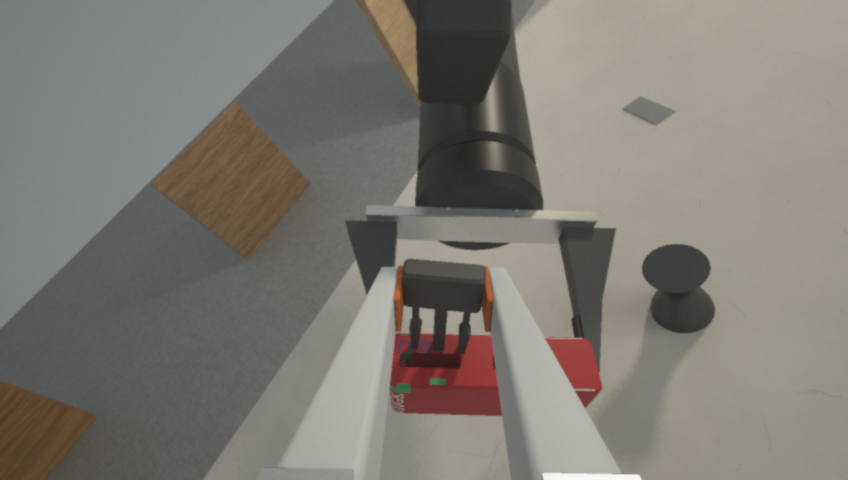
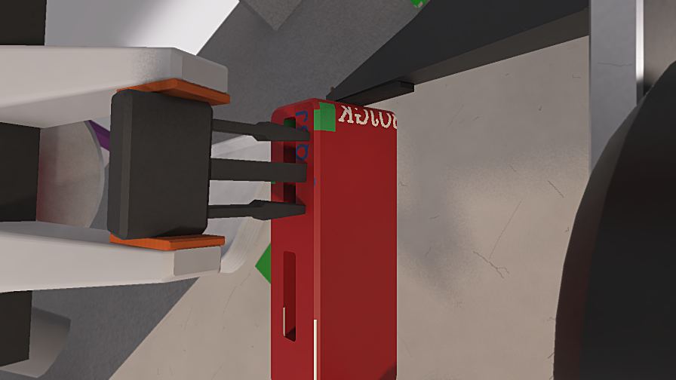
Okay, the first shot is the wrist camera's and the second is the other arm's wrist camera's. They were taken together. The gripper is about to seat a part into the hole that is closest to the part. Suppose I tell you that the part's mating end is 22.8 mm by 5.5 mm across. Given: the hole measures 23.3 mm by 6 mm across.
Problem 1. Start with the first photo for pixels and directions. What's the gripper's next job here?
Tilt the part's tail end 6.2° to the near side, pivoting on its tip. Twist it 4.9° counterclockwise, as seen from its tail end. Shift the part 3 mm left and 6 mm to the near side. Then push it straight in.

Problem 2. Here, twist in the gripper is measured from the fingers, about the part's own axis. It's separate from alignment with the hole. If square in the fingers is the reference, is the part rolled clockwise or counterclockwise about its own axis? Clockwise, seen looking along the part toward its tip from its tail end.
clockwise
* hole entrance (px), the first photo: [430, 360]
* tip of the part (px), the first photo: [438, 345]
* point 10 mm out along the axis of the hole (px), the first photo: [431, 348]
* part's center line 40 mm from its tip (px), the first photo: [443, 276]
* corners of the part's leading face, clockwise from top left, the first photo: [413, 336], [465, 341], [464, 354], [411, 348]
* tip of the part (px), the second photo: [300, 172]
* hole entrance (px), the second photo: [289, 161]
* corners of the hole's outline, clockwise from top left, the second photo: [283, 118], [295, 115], [295, 205], [283, 204]
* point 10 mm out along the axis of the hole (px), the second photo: [255, 159]
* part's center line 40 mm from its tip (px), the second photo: [136, 165]
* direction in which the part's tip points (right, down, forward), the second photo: [0.69, 0.01, 0.72]
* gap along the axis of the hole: 1 mm
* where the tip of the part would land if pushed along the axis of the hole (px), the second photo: [302, 172]
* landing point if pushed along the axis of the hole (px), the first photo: [438, 346]

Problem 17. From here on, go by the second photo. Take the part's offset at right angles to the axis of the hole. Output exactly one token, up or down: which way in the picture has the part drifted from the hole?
down

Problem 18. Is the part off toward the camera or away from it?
toward

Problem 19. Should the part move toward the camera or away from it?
away
